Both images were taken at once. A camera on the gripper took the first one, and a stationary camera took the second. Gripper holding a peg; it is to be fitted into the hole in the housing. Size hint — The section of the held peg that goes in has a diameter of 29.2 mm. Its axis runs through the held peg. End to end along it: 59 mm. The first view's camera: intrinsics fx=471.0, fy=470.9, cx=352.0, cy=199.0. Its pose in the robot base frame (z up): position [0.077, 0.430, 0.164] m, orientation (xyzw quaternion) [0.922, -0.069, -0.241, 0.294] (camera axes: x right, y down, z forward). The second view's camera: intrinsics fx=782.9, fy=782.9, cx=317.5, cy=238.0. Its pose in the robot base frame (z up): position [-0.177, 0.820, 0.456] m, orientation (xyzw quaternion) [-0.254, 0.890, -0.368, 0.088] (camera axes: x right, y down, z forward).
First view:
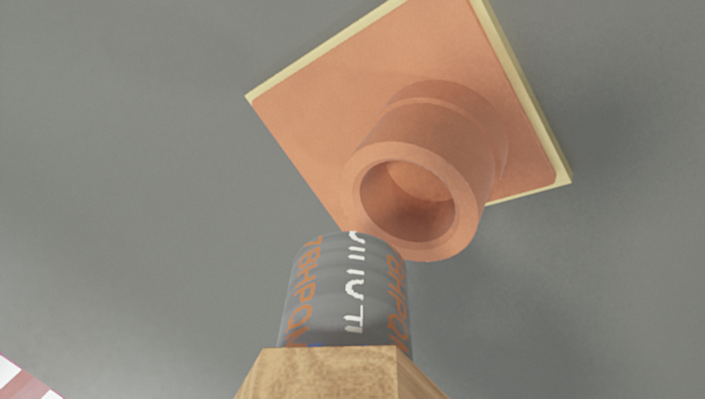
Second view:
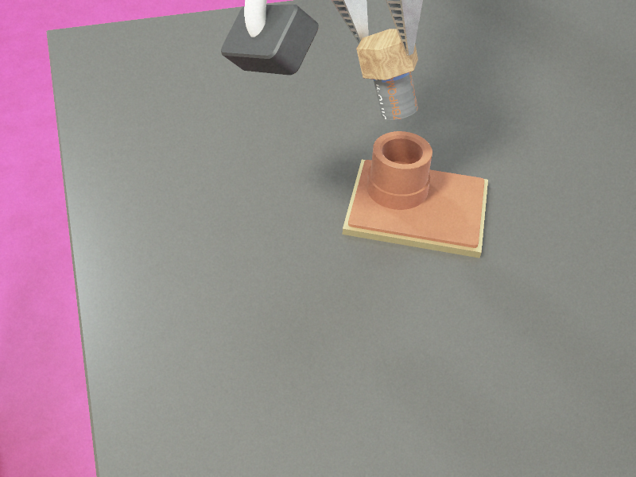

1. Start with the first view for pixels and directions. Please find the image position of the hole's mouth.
(403, 206)

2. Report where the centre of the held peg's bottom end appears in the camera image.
(349, 274)

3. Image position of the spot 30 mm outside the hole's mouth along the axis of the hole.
(369, 267)

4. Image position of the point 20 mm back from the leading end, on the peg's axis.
(345, 340)

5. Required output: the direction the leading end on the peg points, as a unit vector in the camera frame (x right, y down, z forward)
[0.04, -0.60, 0.80]

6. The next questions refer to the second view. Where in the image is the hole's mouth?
(402, 149)

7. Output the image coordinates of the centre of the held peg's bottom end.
(399, 111)

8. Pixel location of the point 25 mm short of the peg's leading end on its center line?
(393, 81)

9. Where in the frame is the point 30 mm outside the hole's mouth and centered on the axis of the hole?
(406, 120)

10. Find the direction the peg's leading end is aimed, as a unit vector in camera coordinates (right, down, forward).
[0.24, 0.84, 0.49]

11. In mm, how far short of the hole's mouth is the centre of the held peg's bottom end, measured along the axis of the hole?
44 mm

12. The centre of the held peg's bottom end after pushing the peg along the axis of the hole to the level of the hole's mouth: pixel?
(393, 154)

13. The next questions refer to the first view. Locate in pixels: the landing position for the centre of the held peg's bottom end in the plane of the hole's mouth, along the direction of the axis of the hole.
(404, 181)

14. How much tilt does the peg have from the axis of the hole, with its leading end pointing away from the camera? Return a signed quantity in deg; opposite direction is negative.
9.3

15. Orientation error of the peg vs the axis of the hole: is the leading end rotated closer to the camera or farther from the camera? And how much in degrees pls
9.3° farther

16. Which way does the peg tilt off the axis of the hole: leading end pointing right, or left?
Left

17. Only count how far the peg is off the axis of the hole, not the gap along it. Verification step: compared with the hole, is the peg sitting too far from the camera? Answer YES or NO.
NO
